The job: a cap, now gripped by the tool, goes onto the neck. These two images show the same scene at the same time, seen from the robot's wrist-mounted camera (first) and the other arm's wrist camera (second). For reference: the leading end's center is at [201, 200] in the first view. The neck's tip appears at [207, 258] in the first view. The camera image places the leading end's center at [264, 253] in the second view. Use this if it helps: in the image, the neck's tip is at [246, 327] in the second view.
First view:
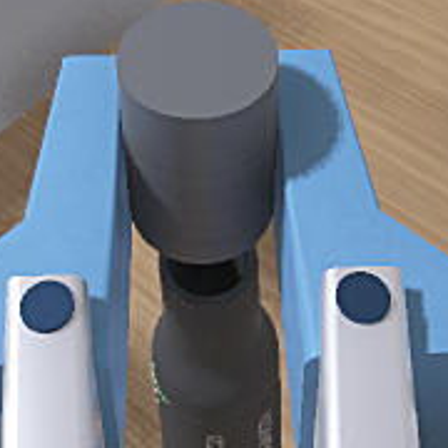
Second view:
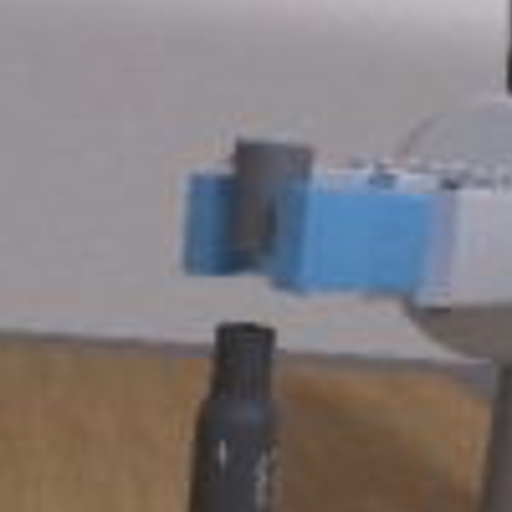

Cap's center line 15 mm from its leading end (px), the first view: [198, 107]
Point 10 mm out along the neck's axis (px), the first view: [203, 206]
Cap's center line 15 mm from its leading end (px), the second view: [271, 179]
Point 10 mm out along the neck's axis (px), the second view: [252, 278]
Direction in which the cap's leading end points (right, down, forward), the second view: [-0.11, 0.98, 0.17]
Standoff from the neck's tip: 15.1 mm
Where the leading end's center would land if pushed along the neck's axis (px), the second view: [256, 326]
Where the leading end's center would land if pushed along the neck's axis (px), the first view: [208, 281]

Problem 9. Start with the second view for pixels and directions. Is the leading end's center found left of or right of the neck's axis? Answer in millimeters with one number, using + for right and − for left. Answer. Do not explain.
1.9

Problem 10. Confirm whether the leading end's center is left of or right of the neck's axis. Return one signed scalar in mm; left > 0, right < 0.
-1.9

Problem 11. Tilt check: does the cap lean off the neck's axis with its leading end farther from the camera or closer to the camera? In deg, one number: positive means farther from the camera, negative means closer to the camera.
-1.2

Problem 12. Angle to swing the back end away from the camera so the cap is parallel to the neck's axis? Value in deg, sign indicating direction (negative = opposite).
-1.2

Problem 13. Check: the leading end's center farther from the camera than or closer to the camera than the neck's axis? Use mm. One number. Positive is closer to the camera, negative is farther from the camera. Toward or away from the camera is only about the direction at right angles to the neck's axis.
-2.5

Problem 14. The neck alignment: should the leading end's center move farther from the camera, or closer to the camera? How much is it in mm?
2.5 mm closer

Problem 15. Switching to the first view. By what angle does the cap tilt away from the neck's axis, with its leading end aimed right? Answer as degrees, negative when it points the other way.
-1.8
